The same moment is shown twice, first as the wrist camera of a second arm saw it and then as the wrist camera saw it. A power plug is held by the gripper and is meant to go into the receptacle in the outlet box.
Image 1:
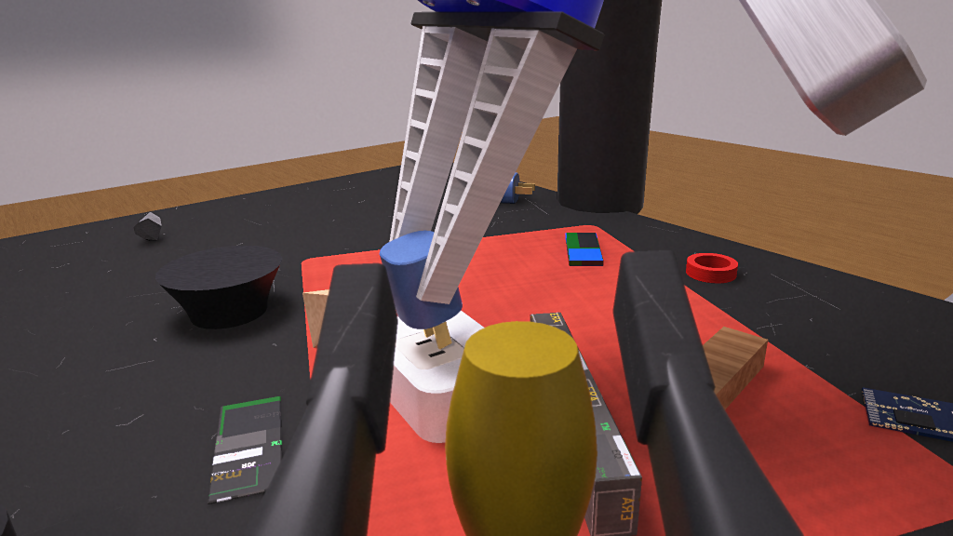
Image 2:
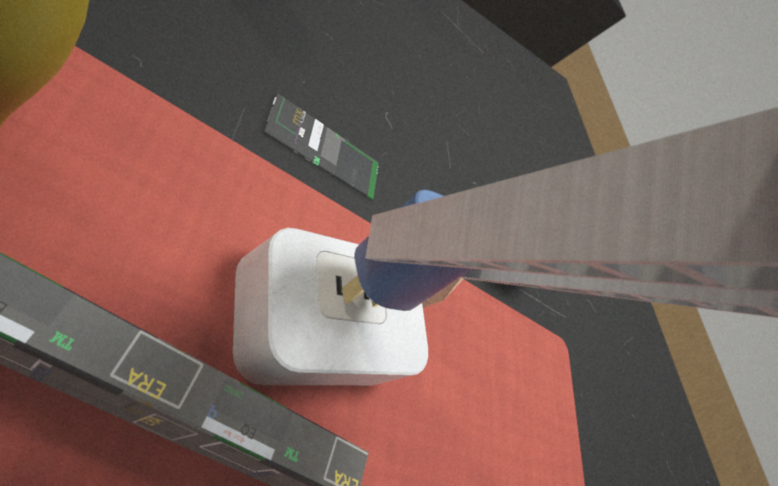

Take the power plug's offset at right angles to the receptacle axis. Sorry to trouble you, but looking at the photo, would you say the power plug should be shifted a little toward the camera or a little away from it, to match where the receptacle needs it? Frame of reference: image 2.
away

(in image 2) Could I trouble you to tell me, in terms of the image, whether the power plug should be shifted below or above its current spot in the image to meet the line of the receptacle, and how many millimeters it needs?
Above, 4.4 mm

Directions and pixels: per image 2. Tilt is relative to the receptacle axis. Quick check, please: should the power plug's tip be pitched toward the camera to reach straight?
No

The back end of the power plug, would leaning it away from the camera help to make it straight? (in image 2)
No

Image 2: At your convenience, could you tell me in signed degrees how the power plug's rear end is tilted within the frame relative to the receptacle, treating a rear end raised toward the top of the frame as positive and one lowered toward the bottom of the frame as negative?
+10°
